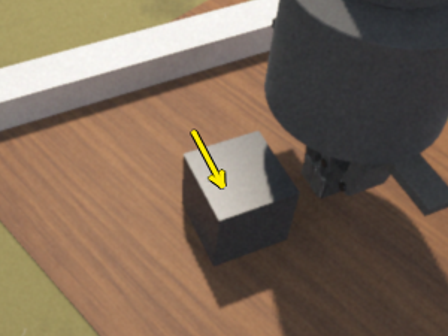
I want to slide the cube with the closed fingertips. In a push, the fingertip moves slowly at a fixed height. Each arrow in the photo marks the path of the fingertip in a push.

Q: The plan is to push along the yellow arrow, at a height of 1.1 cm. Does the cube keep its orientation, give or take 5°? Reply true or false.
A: true
